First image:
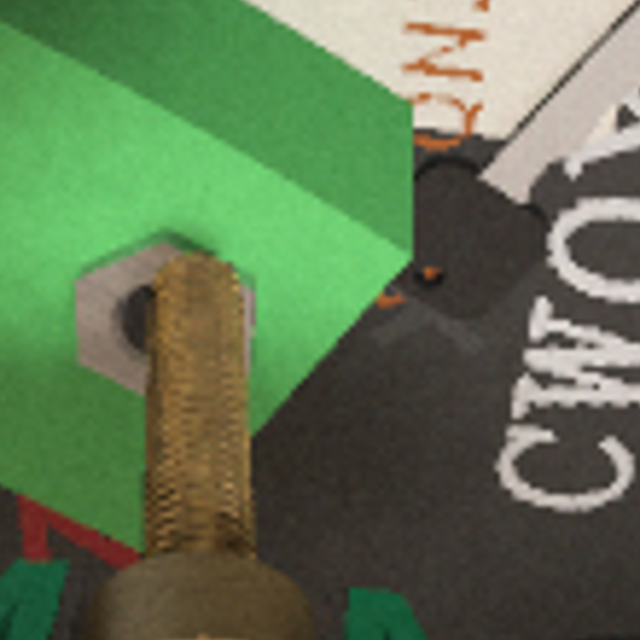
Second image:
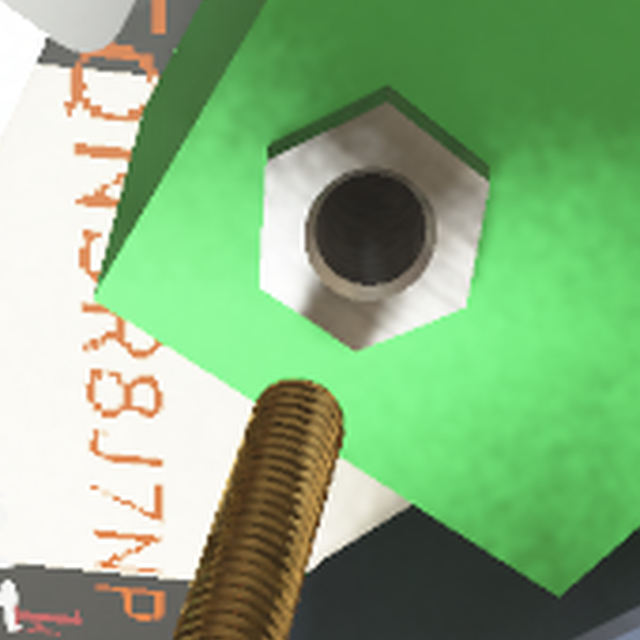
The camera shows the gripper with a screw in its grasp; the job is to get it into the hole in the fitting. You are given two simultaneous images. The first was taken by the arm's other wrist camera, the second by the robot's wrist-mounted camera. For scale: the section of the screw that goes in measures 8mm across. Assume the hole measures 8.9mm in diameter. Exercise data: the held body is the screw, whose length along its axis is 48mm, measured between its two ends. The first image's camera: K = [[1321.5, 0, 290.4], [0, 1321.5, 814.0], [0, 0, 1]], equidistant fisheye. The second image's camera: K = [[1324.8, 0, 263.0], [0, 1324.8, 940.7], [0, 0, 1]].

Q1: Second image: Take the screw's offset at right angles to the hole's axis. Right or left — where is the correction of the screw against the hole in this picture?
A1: Right
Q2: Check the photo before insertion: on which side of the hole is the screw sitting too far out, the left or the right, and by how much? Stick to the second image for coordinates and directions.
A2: The left, 4.5 mm
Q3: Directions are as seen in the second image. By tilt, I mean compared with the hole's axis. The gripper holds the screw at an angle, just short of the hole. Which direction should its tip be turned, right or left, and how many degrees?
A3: Left, 7 degrees
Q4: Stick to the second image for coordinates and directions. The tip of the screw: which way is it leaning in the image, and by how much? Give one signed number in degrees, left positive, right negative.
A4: -7°
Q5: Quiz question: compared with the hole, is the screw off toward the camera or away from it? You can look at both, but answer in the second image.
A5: Away from it
